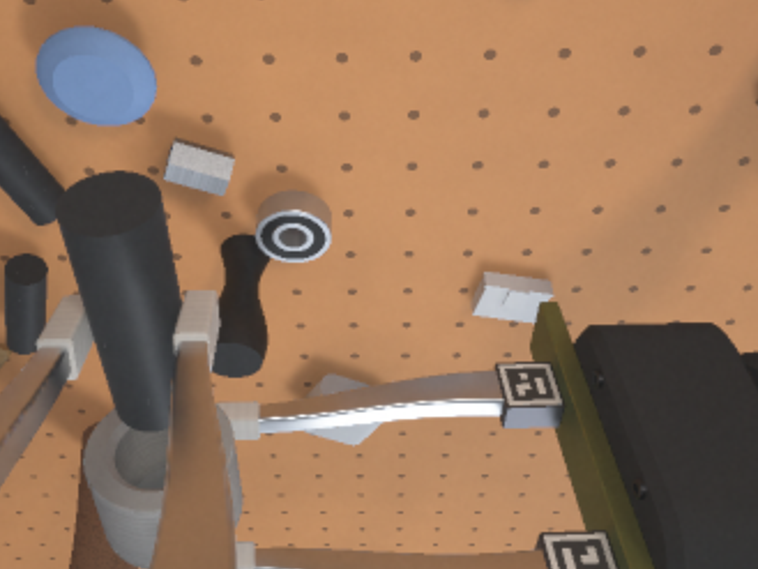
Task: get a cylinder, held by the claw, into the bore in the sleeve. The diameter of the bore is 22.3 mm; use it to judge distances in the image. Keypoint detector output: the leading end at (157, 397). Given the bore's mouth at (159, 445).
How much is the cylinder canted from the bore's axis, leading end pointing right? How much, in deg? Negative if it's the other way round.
1
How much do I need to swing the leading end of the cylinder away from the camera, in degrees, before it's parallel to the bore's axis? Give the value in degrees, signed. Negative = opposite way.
-2
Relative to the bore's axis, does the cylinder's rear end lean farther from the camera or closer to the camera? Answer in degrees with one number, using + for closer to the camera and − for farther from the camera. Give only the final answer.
2
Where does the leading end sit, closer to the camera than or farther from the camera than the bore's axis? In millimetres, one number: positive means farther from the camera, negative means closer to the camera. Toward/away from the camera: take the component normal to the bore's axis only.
1
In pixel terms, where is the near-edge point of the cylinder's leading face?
(165, 429)
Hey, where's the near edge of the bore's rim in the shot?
(167, 482)
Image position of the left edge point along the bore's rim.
(113, 458)
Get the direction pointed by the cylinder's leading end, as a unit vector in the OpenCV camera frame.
[0.00, 0.74, 0.67]
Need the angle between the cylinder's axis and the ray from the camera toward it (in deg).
39 degrees
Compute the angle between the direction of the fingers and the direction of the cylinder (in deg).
71 degrees
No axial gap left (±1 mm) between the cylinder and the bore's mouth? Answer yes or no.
No
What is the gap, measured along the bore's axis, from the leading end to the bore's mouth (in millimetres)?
16 mm
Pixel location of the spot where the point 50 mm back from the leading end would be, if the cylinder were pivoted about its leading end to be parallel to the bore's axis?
(119, 230)
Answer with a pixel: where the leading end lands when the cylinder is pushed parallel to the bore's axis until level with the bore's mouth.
(166, 439)
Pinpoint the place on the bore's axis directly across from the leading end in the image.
(149, 403)
